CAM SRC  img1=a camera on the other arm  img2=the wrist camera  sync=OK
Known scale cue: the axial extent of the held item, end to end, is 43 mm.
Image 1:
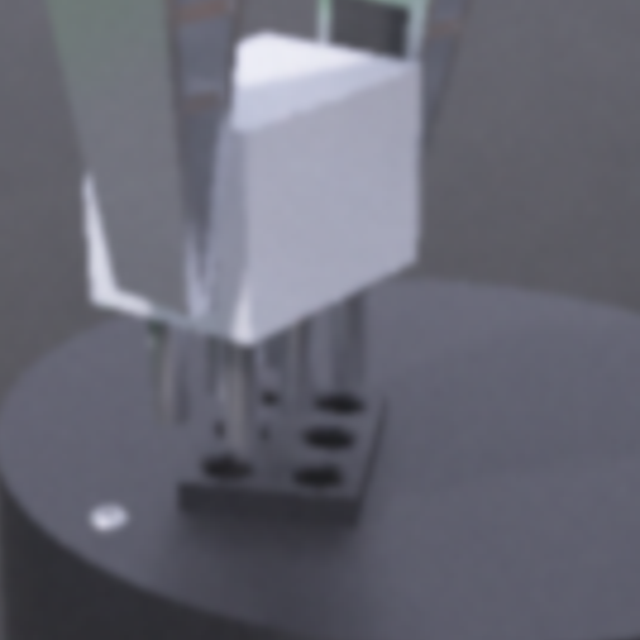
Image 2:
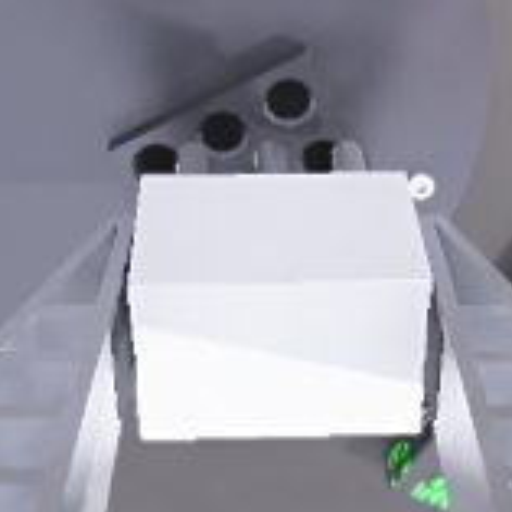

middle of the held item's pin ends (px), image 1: [261, 400]
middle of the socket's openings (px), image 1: [286, 433]
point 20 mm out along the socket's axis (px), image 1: [291, 295]
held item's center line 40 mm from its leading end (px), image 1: [255, 104]
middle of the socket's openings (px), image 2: [240, 164]
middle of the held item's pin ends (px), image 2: [270, 187]
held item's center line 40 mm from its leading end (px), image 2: [279, 348]
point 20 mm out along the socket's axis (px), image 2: [239, 227]
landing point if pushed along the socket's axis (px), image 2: [269, 169]
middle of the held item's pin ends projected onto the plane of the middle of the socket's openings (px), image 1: [260, 442]
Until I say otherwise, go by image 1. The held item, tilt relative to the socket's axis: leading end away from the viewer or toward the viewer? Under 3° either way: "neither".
neither
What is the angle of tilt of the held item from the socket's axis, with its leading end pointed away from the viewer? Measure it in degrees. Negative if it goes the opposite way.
0
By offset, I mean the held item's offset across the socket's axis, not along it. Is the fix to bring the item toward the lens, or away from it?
Away from the lens, 3.3 mm.
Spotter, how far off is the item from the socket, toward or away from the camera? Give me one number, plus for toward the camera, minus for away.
+3.3 mm
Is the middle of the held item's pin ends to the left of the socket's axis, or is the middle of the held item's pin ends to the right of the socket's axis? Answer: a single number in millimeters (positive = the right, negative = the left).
-3.6
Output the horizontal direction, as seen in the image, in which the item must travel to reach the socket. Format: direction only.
right
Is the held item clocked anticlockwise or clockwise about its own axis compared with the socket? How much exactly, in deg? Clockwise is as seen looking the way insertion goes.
clockwise, 28°
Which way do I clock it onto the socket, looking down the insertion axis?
Counterclockwise
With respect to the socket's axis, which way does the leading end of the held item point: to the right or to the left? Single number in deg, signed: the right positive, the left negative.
+2
